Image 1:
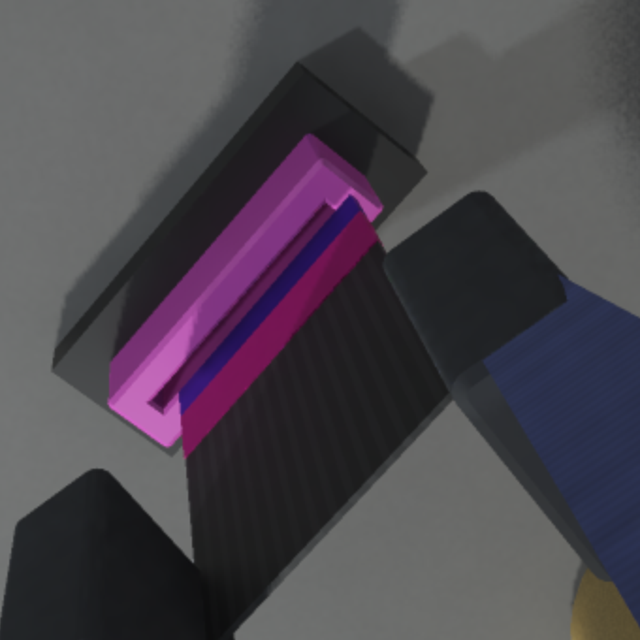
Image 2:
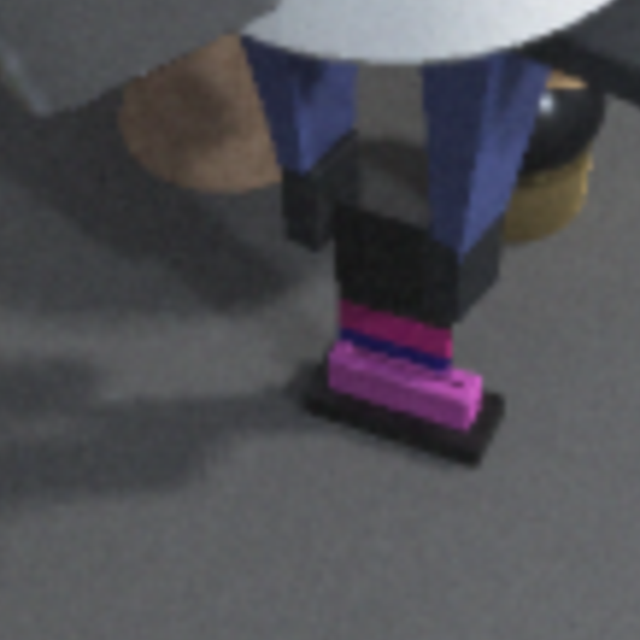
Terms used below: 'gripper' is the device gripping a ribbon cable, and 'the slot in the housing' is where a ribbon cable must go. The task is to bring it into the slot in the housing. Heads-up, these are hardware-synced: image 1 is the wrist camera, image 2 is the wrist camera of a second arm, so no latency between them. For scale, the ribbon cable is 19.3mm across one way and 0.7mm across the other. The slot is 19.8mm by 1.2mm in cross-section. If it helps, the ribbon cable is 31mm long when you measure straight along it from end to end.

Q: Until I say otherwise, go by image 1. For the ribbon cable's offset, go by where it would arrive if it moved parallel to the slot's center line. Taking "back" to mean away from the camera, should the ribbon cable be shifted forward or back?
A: back
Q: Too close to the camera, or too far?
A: Too close.
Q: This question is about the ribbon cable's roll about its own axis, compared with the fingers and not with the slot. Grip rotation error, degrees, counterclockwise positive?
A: +13.2°
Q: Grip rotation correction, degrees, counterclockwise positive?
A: -13.2°
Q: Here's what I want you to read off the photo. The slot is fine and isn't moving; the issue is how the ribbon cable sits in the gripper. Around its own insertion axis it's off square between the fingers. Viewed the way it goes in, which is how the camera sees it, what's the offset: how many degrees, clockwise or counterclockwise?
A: 13.2 degrees counterclockwise
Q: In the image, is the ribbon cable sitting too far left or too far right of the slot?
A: Right
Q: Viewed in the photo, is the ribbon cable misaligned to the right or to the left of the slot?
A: Right
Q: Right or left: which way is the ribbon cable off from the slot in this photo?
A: It's off to the right.
